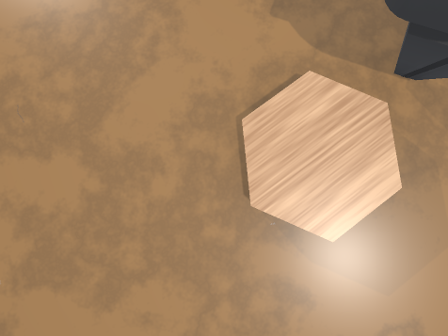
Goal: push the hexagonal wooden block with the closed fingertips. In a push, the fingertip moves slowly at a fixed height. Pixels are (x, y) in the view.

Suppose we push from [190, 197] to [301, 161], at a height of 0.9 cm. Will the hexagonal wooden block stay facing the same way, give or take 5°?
Yes
